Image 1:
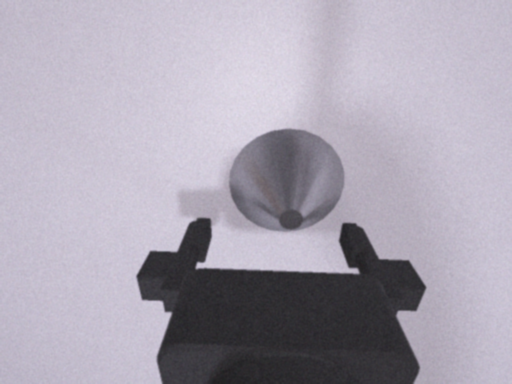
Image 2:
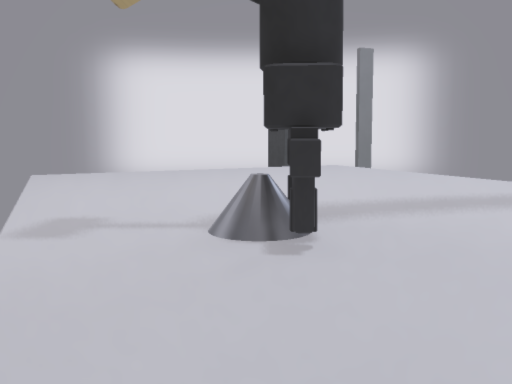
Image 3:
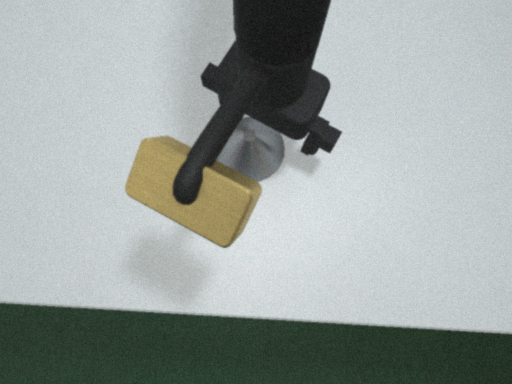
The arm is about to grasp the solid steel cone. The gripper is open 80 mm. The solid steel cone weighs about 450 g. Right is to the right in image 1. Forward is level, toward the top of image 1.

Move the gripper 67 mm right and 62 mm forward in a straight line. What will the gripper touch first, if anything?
The solid steel cone
